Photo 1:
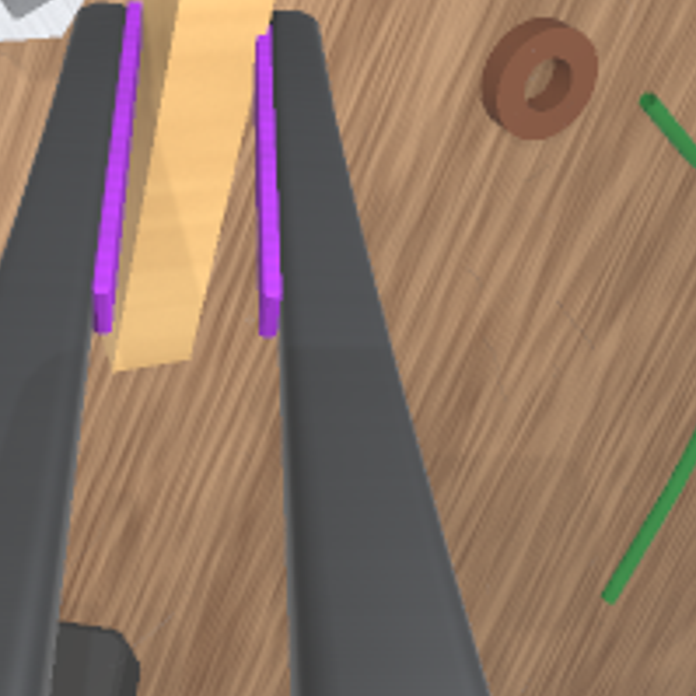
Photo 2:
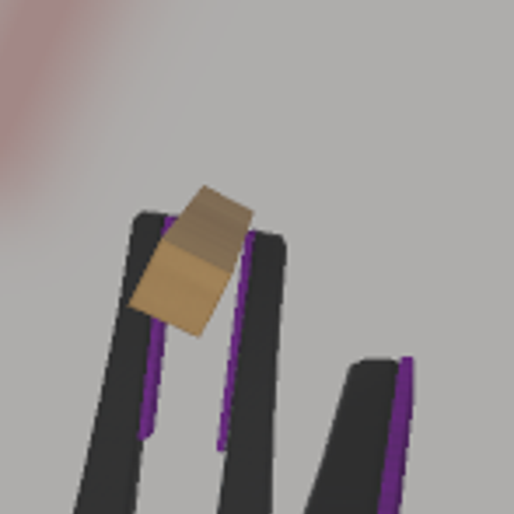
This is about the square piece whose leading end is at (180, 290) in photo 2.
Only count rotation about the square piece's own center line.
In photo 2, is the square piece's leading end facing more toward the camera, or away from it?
Toward
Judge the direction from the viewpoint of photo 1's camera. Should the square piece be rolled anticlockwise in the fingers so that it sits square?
No
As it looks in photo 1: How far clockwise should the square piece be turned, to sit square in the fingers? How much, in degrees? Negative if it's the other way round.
19
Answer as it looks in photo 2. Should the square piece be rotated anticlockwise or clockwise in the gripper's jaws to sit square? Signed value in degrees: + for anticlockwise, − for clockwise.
19
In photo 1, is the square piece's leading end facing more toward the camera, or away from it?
Away
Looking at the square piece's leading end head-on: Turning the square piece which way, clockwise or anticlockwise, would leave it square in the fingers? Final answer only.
Anticlockwise
